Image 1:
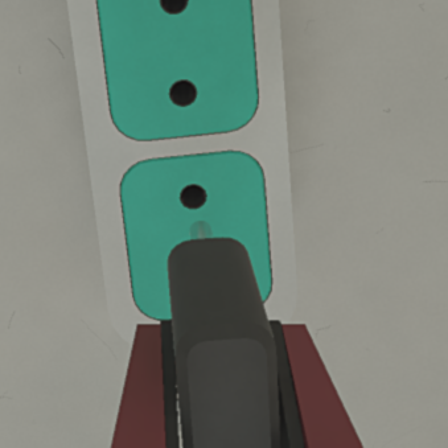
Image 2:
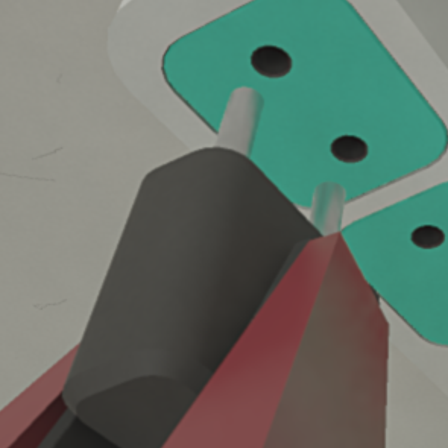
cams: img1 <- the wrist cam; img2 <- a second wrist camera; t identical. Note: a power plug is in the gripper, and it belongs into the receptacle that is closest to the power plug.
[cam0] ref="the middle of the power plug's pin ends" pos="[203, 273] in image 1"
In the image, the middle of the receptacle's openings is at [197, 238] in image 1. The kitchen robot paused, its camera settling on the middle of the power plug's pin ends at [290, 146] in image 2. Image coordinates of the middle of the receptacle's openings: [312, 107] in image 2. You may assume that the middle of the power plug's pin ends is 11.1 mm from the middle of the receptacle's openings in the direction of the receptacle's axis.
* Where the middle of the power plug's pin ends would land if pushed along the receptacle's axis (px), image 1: [198, 248]
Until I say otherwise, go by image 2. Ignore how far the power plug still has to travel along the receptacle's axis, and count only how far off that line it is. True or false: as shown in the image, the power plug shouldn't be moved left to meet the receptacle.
True
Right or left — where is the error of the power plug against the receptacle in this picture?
Left
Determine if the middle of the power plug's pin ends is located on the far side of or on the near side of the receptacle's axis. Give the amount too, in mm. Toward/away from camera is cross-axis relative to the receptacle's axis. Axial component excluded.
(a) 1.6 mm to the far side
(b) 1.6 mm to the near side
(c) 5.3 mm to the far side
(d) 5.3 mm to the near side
b
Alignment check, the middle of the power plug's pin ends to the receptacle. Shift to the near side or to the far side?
Far side
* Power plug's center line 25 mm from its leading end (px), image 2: [260, 285]
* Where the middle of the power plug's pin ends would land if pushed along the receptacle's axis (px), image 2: [301, 96]
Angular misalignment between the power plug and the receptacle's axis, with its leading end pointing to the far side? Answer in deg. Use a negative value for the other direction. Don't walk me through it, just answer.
0
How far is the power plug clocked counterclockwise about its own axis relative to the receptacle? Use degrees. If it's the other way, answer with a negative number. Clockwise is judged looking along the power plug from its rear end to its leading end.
-1
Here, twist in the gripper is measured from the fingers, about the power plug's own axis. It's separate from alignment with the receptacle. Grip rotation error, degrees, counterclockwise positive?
+5°
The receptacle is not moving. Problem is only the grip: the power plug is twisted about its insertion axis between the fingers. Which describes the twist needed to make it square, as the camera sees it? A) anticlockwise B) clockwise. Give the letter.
B
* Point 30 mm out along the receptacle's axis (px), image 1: [210, 312]
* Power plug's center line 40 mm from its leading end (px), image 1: [225, 397]
